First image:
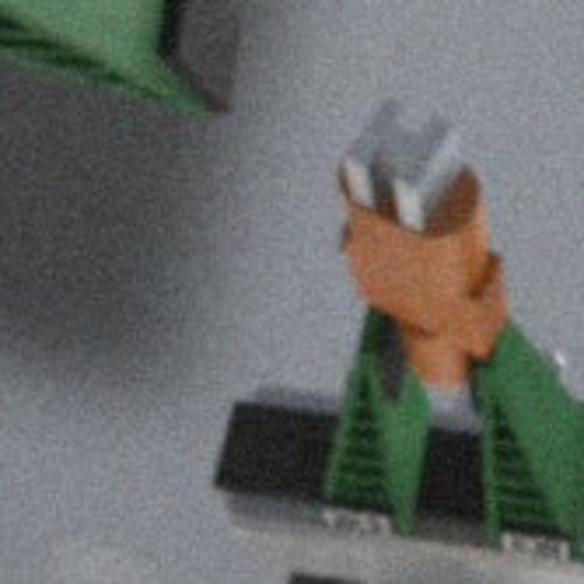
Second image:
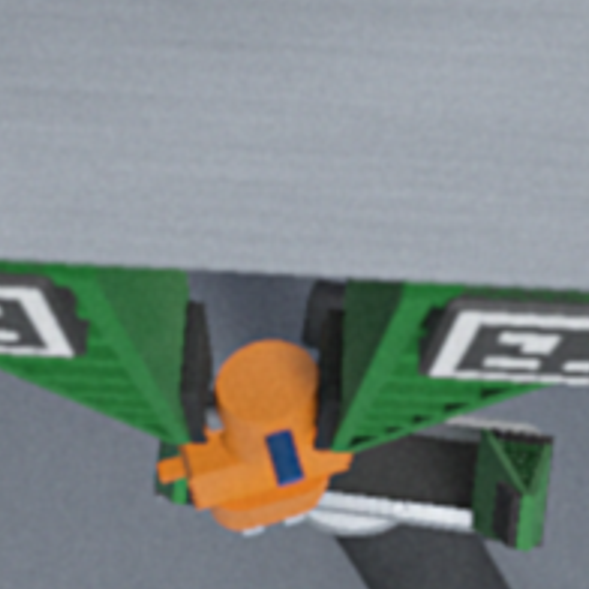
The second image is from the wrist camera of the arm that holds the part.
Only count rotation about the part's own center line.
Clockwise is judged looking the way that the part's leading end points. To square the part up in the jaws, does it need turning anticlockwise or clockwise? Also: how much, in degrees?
19° clockwise
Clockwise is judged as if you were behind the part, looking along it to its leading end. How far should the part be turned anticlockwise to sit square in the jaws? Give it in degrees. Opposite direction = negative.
-19
